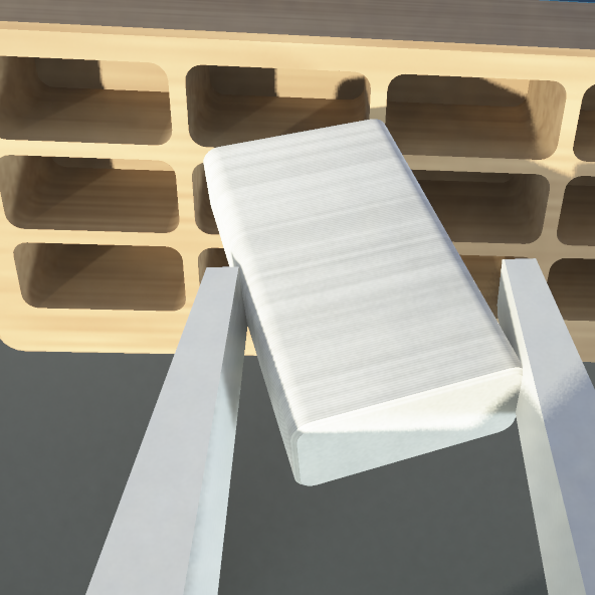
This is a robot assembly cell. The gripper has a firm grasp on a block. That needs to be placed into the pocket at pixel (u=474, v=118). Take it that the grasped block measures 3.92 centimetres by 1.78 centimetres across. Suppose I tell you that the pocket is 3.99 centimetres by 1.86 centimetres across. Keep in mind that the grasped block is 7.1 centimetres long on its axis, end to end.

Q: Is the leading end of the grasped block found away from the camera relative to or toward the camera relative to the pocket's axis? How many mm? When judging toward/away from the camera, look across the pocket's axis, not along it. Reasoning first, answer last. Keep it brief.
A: Tip at (297, 164), pocket at (474, 118)
Gap along the axis ≈ 11.6 mm
Pushed straight in, it lands at (299, 144)
Its miss has a component of 1.1 px away from the camera
Scale that way ≈ 4.23 px/mm
Offset = 1.1 / 4.23 = 0.3 mm
Final answer: away, 0.3 mm
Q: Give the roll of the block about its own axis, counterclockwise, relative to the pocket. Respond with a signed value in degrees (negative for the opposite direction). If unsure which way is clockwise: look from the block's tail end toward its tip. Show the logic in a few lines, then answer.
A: Across its tip, its midline runs from (210, 181) to (381, 148)
Matched to the pocket, that would run from (209, 175) to (380, 154)
So it's rolled about 5° counterclockwise
Final answer: 5
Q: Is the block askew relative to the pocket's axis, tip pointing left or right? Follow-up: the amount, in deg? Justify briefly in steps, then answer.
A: Tip at (297, 164)
50 mm back along its center line: (371, 336)
If it were straight, that would be at (285, 287)
The difference has a component of 72.8 px right
At about 5.9 px/mm, that's 72.8 / 5.9 = 12.3 mm
Its tail end leans asin(12.3 / 50) = 14° that way, so its tip points left
Final answer: left, 14°
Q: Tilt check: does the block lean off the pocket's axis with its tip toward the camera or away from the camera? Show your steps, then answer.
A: Tip at (297, 164)
50 mm back along its center line: (371, 336)
If it were straight, that would be at (285, 287)
The difference has a component of 72.3 px away from the camera
At about 4.97 px/mm, that's 72.3 / 4.97 = 14.5 mm
Its tail end leans asin(14.5 / 50) = 17° that way, so its tip points toward the camera
Final answer: toward
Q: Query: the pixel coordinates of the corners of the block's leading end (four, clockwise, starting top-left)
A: (204, 150), (381, 117), (380, 177), (215, 211)
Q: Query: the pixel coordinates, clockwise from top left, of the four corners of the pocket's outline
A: (388, 73), (569, 81), (555, 160), (383, 153)
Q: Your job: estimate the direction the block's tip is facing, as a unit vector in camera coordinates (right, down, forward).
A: [-0.33, -0.70, 0.63]
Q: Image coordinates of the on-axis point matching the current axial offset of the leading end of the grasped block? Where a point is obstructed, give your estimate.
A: (482, 137)
